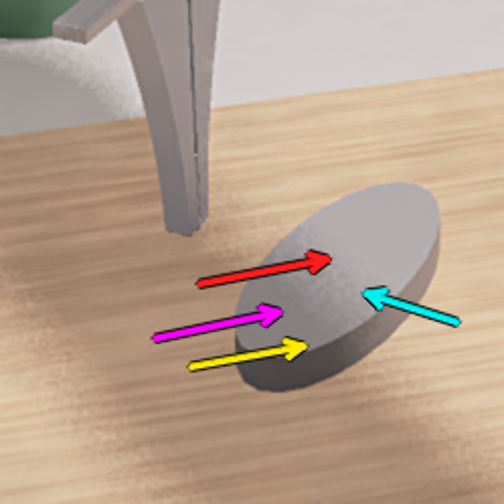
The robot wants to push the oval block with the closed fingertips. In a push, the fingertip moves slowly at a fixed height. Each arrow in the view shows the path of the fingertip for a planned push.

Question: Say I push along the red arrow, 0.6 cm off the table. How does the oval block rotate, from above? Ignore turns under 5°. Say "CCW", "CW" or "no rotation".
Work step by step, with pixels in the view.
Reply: The push goes from (200, 283) to (326, 259).
In the view, it goes mostly right.
The center of mass is at (341, 280).
The push's line passes above the center of mass.
Pushing right, above the center of mass, turns it clockwise.
Answer: CW
